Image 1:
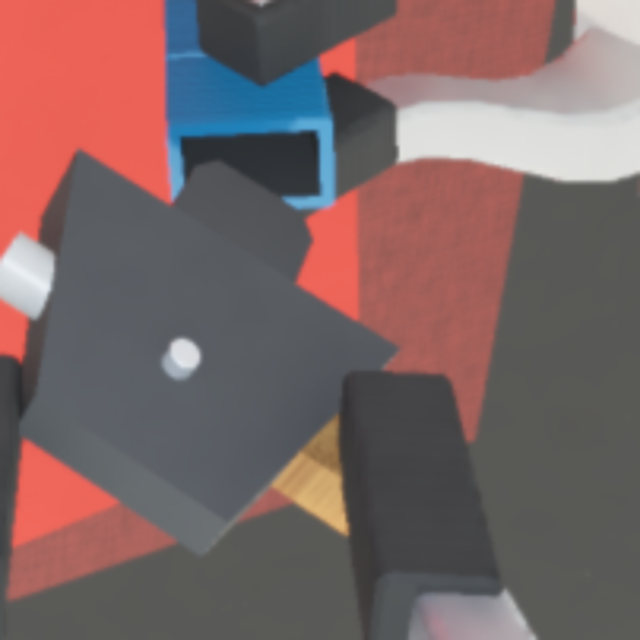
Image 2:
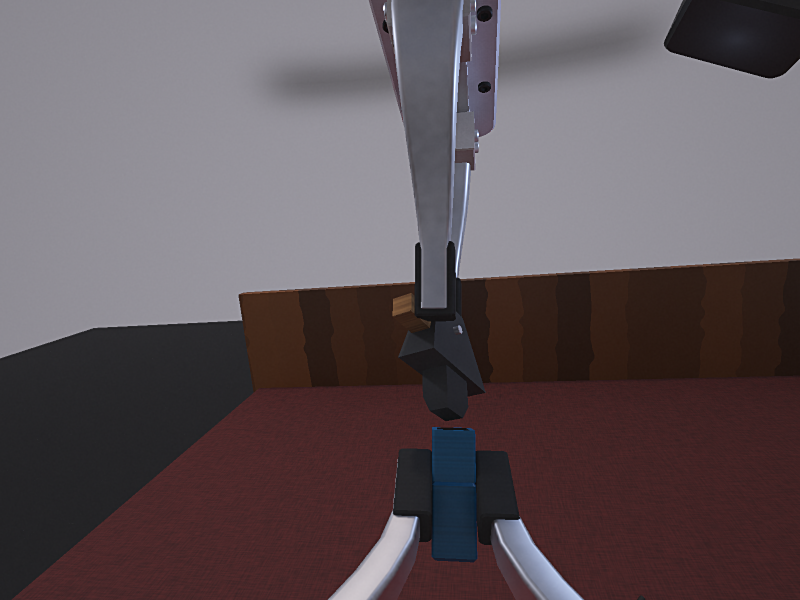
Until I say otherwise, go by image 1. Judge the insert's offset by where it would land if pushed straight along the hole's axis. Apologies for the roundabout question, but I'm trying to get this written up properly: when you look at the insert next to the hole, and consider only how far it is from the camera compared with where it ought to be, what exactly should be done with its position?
Move it closer to the camera
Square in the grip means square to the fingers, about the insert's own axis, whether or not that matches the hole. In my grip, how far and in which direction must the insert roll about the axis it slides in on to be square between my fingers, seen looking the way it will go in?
22° counterclockwise
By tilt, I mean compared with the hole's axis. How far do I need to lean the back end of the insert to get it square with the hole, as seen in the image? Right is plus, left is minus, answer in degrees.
21°
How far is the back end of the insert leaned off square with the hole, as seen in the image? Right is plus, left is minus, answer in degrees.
-21°
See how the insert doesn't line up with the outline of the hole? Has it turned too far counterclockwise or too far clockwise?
clockwise
